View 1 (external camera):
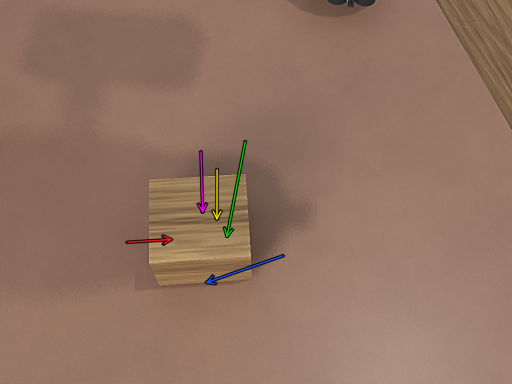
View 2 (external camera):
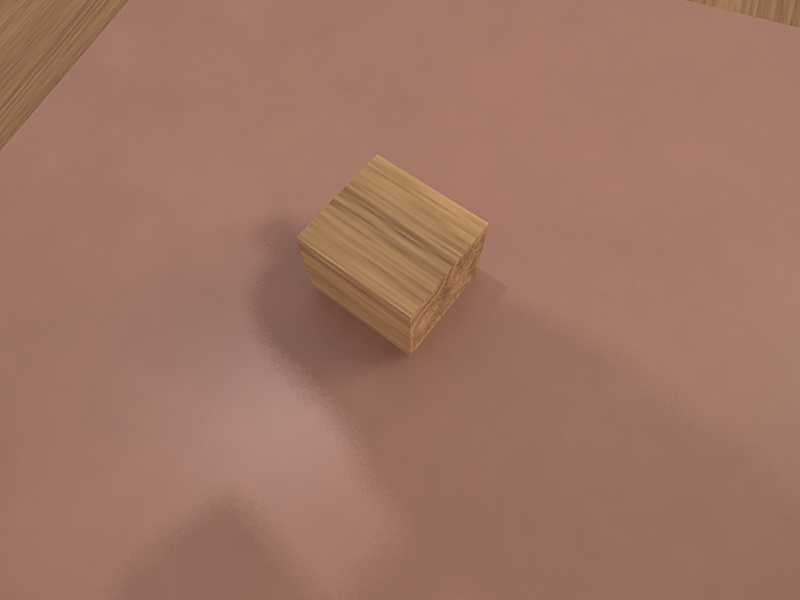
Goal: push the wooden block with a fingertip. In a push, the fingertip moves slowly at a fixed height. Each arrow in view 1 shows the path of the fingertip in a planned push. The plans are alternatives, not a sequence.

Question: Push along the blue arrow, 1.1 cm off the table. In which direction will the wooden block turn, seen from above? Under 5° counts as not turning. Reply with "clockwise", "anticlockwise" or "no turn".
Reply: clockwise

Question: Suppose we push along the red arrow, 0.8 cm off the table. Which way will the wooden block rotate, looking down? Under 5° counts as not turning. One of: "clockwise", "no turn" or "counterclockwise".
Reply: no turn

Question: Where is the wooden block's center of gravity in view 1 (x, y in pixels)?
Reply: [201, 230]
